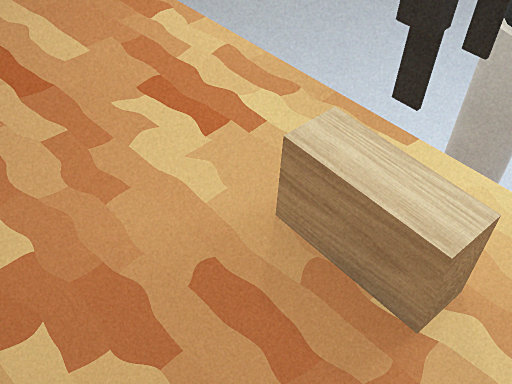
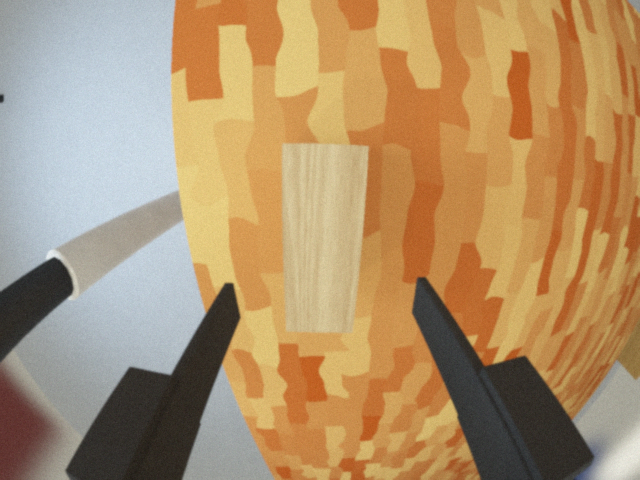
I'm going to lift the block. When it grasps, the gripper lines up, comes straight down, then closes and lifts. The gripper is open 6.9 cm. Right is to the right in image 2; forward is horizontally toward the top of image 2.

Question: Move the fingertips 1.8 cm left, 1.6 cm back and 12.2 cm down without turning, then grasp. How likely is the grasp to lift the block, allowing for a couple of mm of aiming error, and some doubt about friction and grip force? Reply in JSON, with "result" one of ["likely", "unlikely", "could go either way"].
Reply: {"result": "unlikely"}
